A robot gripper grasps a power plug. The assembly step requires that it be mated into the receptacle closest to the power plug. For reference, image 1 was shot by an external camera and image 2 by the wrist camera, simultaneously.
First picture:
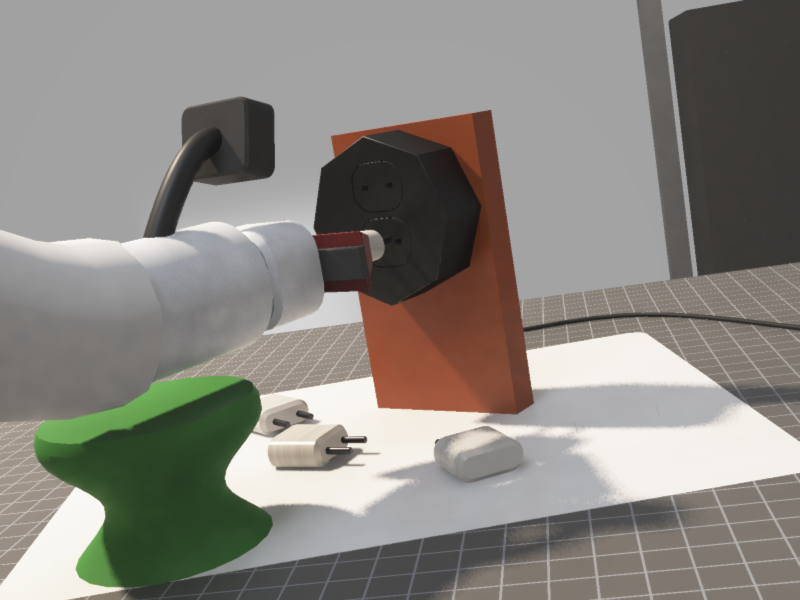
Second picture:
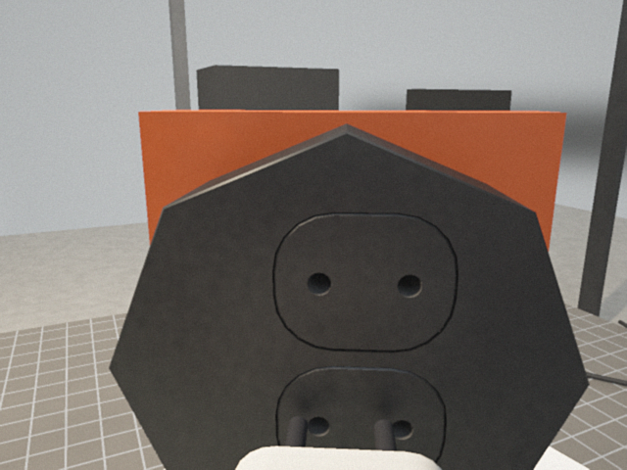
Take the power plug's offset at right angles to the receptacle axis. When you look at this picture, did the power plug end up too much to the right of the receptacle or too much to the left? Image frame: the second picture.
left
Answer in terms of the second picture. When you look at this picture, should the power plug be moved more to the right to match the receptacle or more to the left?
right
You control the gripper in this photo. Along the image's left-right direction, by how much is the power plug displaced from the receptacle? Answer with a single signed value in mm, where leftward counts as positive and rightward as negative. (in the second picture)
+4.3 mm
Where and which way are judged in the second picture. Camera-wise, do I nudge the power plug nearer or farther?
farther
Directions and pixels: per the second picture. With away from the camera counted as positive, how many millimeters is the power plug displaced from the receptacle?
-2.4 mm
